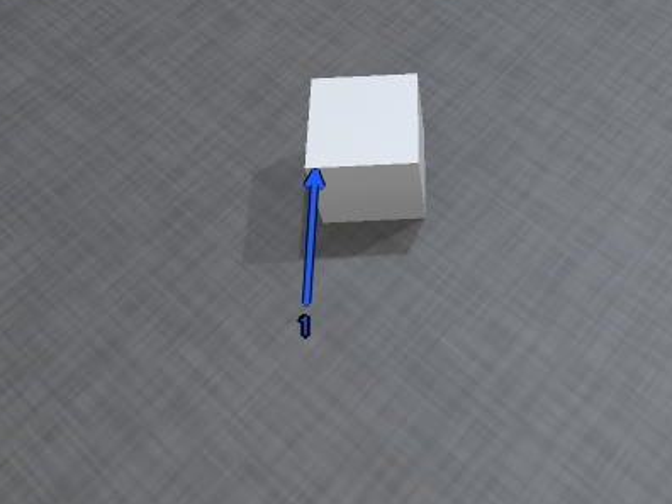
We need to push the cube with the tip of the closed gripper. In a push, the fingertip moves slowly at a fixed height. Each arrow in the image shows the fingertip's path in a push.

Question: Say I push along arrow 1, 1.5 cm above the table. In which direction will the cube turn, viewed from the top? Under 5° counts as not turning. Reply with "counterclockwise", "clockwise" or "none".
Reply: clockwise
